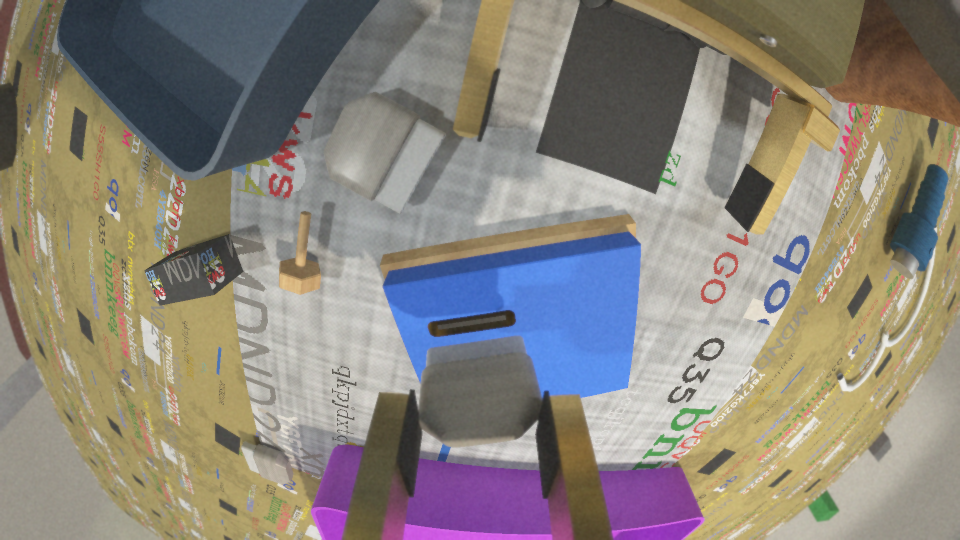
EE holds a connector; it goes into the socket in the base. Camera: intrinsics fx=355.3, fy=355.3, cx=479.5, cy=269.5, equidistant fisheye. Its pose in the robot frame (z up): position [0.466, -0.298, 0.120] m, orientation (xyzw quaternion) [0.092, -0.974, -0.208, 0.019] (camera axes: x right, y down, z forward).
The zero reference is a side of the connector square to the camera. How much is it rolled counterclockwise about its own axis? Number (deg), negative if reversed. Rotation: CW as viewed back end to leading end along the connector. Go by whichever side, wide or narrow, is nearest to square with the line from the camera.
5
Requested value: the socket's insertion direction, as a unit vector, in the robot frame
[0.03, -0.08, -1.00]
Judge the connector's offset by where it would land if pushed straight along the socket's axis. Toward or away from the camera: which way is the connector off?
Toward the camera
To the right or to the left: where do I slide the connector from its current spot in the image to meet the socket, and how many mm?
To the left, 1 mm
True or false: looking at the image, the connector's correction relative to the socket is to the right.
False
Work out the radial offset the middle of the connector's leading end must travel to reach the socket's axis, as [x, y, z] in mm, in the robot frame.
[1.0, 1.9, -0.1]
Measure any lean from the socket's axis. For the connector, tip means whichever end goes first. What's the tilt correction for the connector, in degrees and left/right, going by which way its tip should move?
3° right
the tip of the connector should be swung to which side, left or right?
right
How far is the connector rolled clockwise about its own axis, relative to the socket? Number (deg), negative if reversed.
2
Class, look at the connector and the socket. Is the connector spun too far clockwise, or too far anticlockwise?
clockwise
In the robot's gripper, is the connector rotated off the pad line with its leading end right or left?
left
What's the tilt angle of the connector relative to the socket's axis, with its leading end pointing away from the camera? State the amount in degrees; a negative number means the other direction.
0
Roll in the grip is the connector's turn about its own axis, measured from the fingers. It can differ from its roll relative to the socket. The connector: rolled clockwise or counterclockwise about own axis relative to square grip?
counterclockwise
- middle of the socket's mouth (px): (471, 324)
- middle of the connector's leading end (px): (475, 349)
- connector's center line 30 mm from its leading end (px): (482, 426)
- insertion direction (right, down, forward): [-0.01, -0.48, 0.88]
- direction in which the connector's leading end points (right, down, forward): [-0.06, -0.48, 0.88]
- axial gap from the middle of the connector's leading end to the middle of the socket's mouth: 15 mm
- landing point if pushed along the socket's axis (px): (475, 320)
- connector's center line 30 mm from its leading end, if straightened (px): (476, 427)
